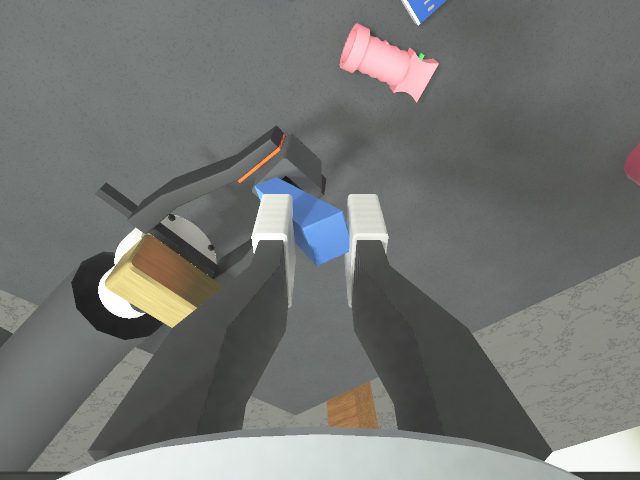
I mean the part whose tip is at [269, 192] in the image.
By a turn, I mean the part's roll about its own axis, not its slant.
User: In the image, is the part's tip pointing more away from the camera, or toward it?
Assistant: away

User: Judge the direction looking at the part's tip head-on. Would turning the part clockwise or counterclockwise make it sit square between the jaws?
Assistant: counterclockwise

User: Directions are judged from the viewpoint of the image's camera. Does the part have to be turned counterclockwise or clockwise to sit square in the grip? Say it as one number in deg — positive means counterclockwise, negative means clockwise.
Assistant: -19
